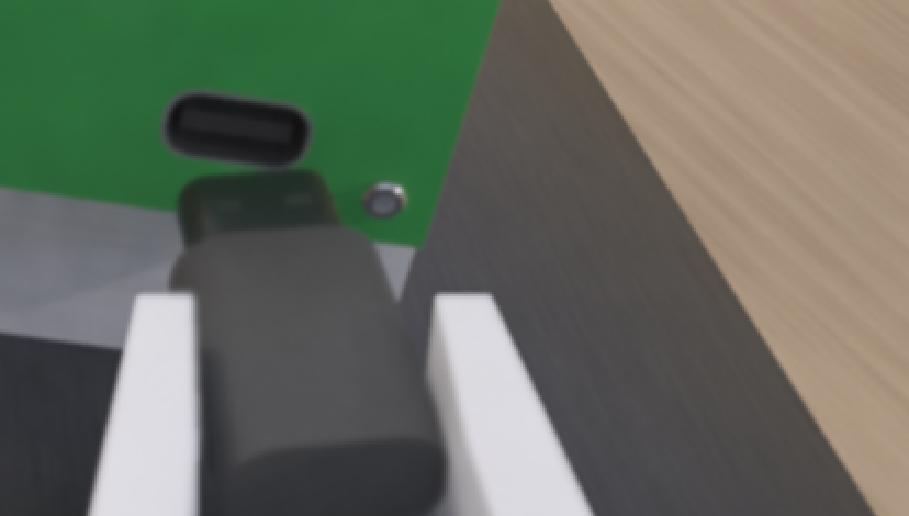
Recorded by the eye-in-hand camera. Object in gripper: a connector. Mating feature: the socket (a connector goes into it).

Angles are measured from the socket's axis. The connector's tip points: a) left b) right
a
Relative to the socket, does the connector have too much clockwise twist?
No.
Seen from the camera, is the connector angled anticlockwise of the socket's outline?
Yes
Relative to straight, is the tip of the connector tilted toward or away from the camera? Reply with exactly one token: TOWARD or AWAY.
TOWARD
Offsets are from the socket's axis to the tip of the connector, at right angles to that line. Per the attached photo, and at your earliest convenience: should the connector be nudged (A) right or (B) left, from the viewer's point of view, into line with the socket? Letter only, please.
B
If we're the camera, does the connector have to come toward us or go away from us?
away from us
